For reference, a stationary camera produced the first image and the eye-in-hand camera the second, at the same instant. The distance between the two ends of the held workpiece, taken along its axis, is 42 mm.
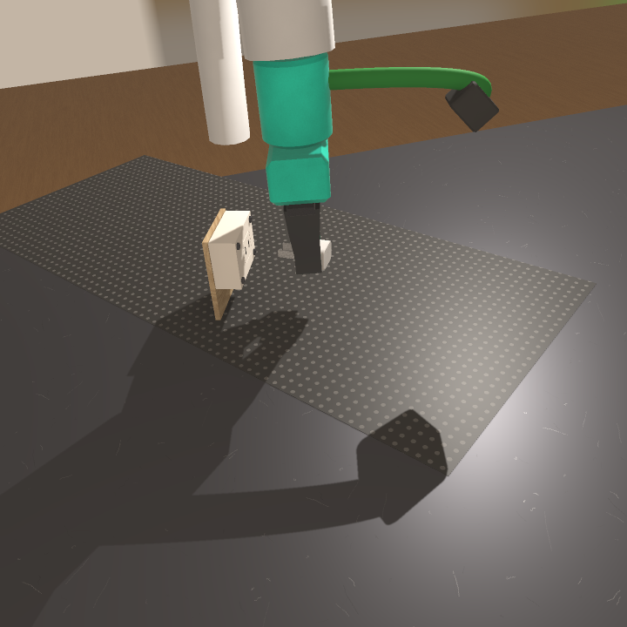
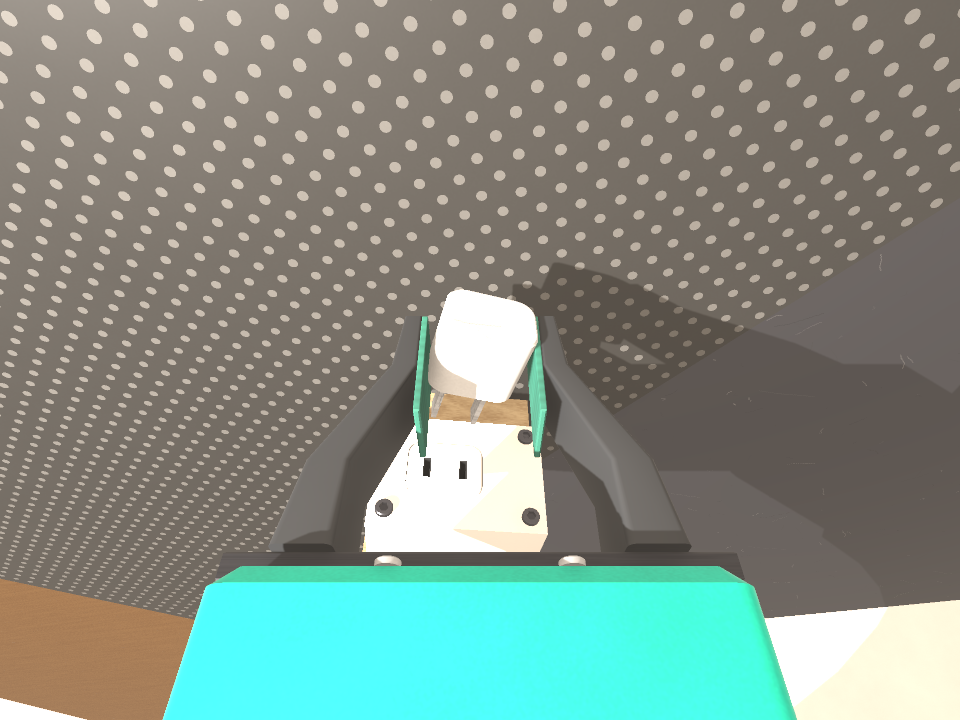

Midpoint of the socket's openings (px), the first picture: (247, 247)

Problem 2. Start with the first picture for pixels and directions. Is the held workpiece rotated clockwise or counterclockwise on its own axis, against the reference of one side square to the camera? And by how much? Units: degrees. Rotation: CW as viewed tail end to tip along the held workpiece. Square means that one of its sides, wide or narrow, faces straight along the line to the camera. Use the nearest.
Unclear from this view: probably between 10° counterclockwise and 39° counterclockwise. A closer look or another angle would help.

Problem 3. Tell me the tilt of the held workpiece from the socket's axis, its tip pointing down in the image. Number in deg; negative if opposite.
-6
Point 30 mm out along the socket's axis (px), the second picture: (452, 417)
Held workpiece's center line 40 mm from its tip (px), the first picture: (325, 255)
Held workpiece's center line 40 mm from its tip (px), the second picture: (490, 322)

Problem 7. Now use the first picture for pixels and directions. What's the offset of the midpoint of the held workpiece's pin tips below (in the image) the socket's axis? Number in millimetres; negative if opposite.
2

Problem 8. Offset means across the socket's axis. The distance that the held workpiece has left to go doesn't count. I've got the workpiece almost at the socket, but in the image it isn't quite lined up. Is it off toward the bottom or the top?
bottom
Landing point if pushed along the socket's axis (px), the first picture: (247, 249)
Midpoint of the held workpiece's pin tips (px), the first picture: (280, 249)
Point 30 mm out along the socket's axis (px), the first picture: (281, 247)
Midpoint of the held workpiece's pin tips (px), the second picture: (453, 413)
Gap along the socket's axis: 29 mm

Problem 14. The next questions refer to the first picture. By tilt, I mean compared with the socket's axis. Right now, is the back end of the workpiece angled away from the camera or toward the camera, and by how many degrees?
Toward the camera, 8 degrees
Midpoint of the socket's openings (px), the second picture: (445, 468)

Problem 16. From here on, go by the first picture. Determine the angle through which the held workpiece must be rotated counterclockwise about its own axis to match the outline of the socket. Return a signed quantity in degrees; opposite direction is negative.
0
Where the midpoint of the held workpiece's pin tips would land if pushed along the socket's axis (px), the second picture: (446, 463)

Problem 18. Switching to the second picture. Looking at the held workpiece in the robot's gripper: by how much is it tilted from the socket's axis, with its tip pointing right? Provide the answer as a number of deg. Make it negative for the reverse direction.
-9
